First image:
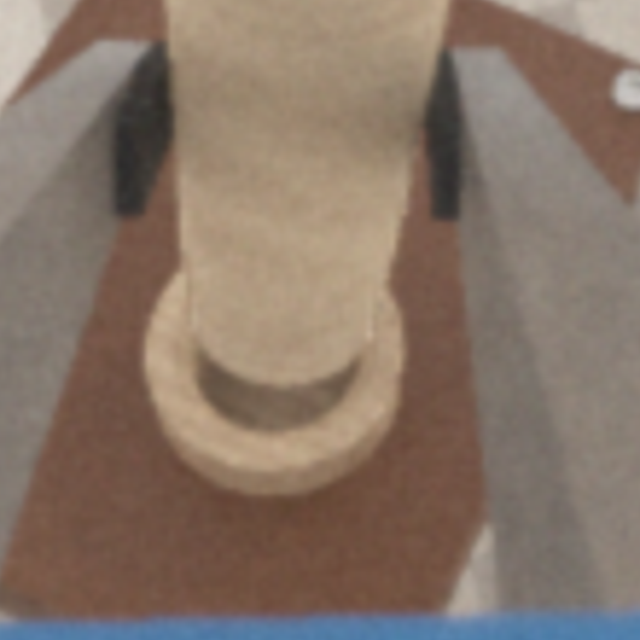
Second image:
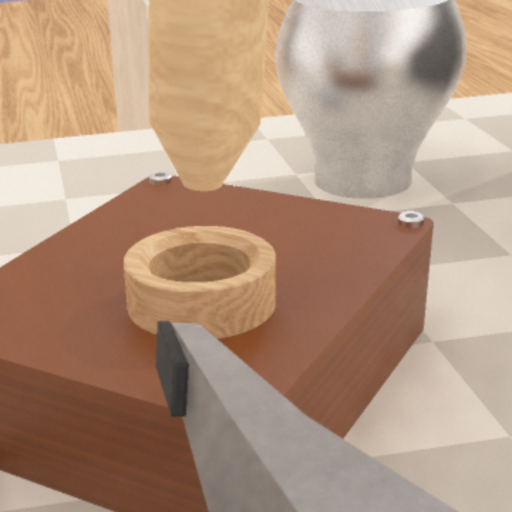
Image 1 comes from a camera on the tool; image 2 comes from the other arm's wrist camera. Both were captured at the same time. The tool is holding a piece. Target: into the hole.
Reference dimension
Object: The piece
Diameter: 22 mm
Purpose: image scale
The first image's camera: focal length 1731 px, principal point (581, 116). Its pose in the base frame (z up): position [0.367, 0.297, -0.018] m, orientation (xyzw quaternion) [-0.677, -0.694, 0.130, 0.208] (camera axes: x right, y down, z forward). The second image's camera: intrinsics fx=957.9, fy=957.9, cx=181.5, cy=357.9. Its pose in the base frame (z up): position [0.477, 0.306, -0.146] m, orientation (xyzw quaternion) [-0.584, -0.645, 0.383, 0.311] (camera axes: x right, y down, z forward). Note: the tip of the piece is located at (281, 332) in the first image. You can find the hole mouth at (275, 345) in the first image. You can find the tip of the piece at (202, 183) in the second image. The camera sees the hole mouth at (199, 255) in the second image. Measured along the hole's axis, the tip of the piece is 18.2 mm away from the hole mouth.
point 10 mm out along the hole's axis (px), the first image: (271, 317)
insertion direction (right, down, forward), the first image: [-0.11, 0.46, 0.88]
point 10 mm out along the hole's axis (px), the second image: (197, 212)
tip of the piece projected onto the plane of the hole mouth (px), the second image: (205, 265)
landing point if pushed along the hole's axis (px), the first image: (287, 382)
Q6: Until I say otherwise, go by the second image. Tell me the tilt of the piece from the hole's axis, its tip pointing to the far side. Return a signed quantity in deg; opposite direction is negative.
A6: 1
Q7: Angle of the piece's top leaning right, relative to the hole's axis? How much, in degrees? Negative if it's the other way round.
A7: 4
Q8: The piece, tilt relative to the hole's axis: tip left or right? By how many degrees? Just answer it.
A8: left, 4°
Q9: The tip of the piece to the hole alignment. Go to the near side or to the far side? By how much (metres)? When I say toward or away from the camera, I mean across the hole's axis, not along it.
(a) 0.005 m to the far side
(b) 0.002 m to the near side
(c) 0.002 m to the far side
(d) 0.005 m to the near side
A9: a
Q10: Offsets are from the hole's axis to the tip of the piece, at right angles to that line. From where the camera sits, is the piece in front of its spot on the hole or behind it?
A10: in front
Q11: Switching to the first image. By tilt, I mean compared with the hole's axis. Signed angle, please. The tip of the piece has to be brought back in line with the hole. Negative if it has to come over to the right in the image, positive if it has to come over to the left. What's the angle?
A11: -4°
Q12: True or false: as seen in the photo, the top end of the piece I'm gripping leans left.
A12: False
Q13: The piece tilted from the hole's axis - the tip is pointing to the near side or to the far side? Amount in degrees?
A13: far side, 1°
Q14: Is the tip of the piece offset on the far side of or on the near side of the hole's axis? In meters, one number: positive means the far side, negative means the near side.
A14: -0.005
